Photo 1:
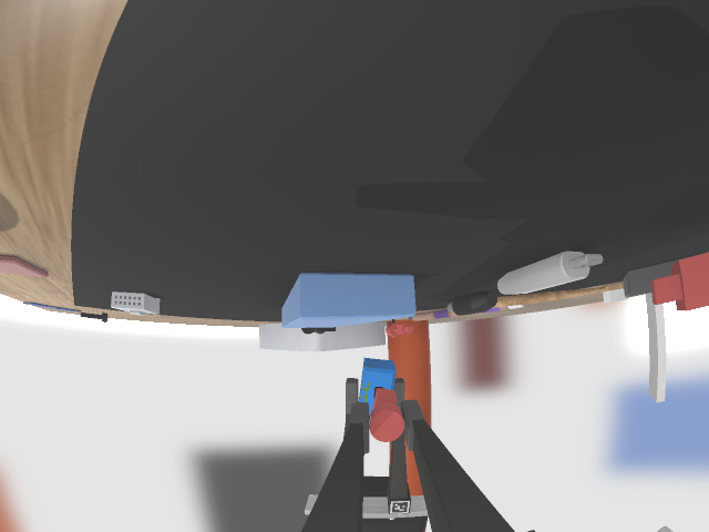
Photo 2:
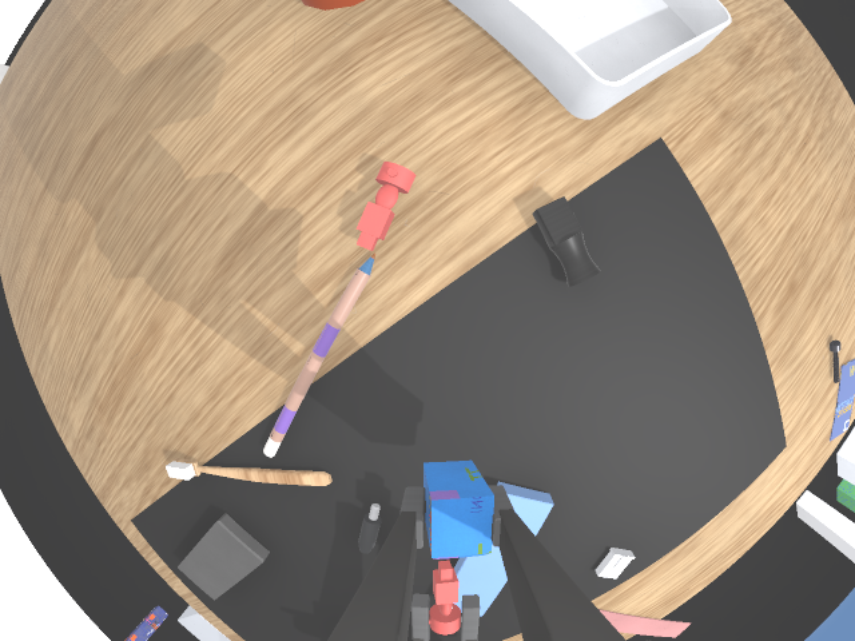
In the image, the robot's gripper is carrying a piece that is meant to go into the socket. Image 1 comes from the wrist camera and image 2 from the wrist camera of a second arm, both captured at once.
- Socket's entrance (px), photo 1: x=379, y=392
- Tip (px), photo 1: x=383, y=394
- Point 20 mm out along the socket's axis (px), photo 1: x=380, y=404
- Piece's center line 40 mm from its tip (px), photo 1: x=386, y=424
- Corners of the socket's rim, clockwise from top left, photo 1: x=375, y=386, x=384, y=387, x=383, y=399, x=373, y=398
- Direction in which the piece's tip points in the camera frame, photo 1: [0.05, 0.05, 1.00]
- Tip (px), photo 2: x=445, y=564
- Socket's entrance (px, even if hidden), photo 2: x=449, y=530
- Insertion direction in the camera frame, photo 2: [-0.01, -1.00, 0.06]
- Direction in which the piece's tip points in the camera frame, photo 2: [-0.02, -1.00, 0.06]
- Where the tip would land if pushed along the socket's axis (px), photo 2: x=445, y=521
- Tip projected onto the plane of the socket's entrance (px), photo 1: x=381, y=381
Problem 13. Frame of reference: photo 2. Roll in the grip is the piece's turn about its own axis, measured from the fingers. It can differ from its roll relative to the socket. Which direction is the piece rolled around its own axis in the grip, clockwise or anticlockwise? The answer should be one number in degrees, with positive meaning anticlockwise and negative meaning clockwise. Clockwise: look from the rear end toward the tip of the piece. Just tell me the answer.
-11.7
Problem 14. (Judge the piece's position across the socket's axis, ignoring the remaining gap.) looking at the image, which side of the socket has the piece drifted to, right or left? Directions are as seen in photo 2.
left
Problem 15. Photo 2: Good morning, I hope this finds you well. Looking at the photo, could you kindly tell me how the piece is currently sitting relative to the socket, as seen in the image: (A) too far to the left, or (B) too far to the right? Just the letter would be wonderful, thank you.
A
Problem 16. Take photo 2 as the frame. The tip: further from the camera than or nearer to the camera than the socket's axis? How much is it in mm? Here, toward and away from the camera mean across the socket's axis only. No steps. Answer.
Further, 8.6 mm
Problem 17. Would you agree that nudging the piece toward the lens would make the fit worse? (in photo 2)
No
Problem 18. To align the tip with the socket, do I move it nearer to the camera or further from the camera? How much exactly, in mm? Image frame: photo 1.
Further, 8.3 mm
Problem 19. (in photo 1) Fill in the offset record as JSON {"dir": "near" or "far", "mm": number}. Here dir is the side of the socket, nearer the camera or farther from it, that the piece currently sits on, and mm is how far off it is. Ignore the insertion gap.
{"dir": "near", "mm": 8.3}
